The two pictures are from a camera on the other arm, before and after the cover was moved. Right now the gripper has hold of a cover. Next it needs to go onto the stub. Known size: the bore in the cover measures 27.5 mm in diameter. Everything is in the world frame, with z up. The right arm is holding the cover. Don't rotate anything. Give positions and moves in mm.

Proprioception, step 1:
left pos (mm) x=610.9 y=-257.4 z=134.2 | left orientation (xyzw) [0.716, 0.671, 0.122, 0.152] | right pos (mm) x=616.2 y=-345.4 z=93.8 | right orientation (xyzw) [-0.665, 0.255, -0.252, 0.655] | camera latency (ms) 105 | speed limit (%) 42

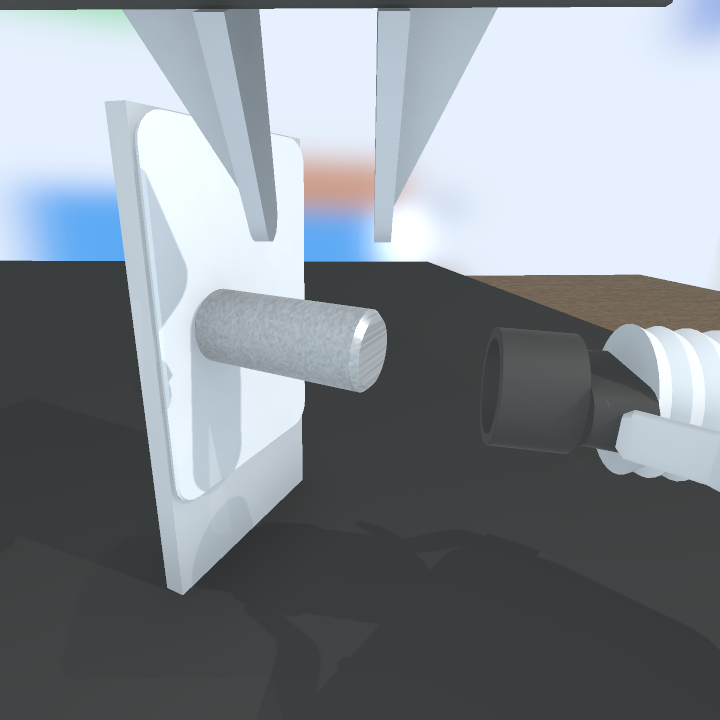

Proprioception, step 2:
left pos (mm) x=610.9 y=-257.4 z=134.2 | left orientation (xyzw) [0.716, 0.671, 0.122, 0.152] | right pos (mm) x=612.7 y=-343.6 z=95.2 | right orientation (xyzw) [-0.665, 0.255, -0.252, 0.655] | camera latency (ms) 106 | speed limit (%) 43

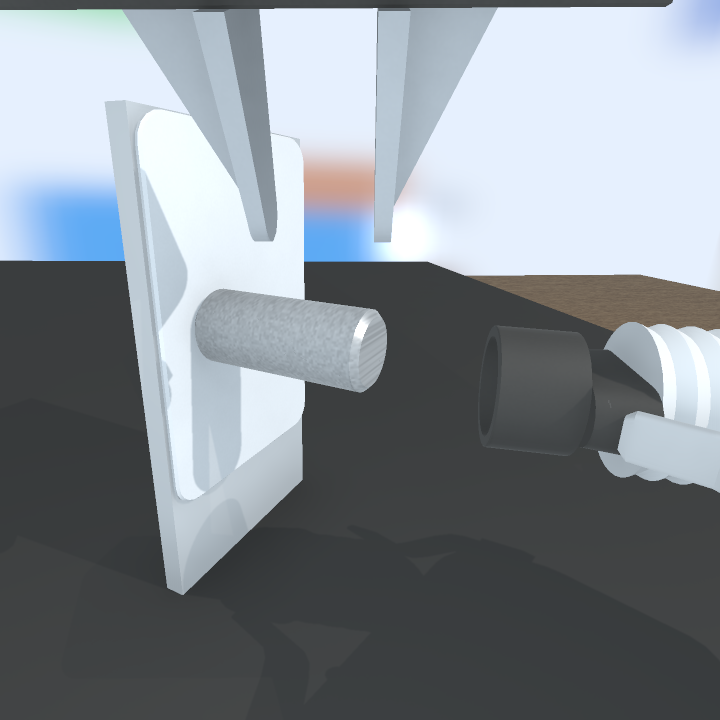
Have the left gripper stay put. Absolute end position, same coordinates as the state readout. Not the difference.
x=610.9 y=-257.4 z=134.2
